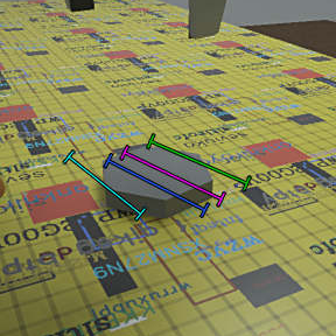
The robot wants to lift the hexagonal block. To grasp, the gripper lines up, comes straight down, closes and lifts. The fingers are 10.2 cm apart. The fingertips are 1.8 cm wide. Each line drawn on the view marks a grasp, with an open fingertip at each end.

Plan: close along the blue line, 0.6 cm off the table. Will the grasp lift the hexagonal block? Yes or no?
Yes
